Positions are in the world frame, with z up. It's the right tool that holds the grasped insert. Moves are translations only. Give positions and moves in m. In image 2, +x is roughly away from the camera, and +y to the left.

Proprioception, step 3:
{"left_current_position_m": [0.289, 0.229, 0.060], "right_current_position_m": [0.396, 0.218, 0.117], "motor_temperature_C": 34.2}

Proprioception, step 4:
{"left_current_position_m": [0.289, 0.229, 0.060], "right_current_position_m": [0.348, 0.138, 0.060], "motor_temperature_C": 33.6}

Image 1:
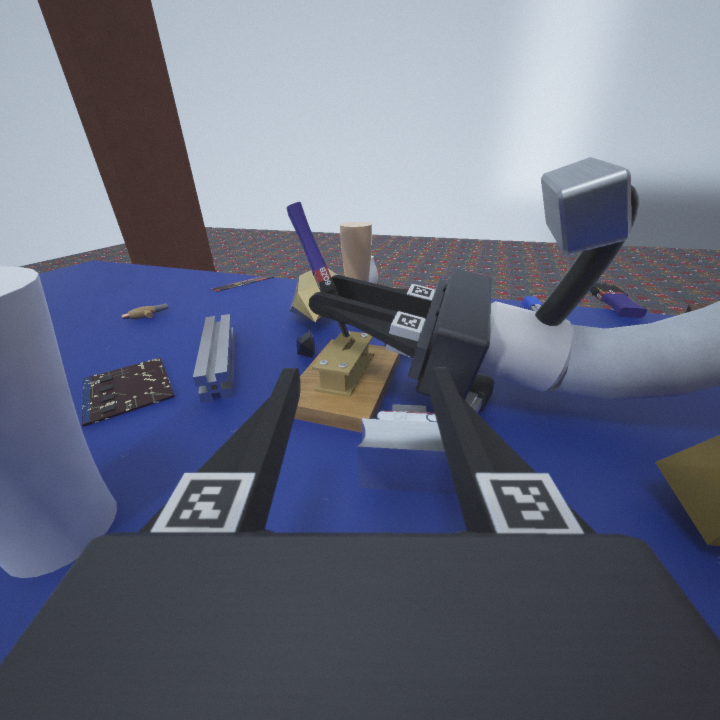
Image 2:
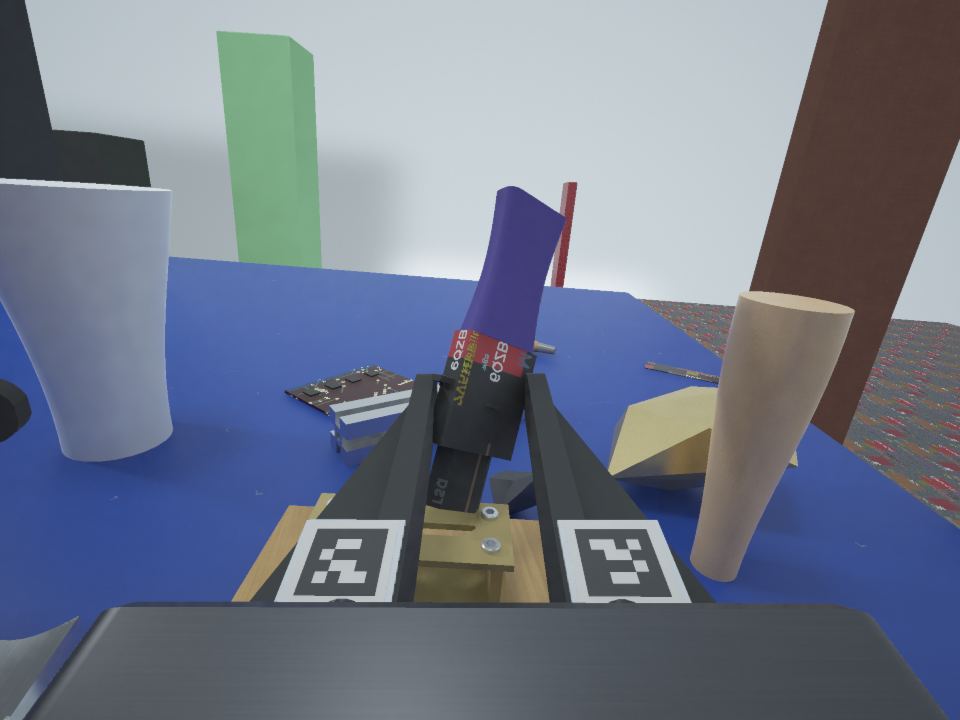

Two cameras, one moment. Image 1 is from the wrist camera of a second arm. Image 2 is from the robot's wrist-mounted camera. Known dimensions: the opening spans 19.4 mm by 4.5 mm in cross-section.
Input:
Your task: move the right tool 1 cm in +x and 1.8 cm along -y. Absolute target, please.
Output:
[0.358, 0.120, 0.060]
